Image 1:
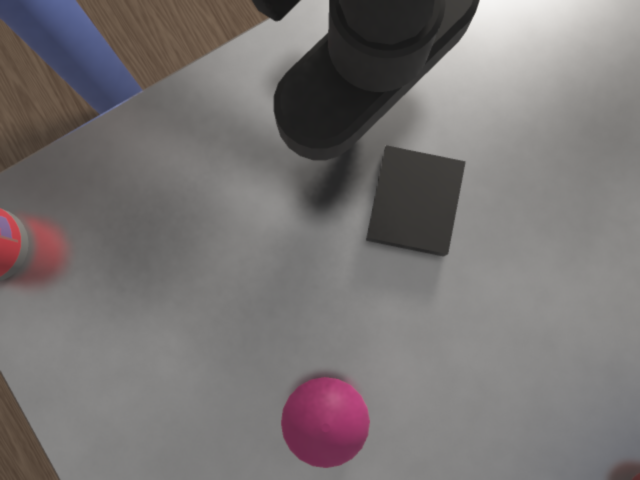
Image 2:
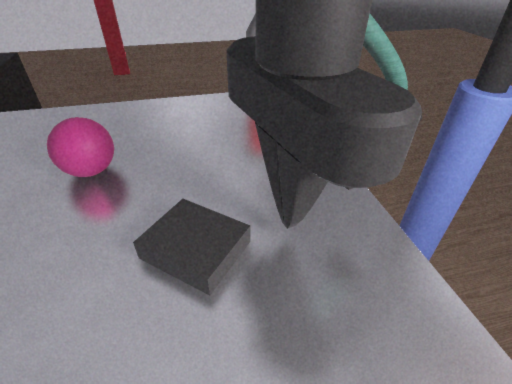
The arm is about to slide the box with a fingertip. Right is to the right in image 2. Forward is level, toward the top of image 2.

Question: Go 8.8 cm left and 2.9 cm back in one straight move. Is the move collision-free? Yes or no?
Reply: No
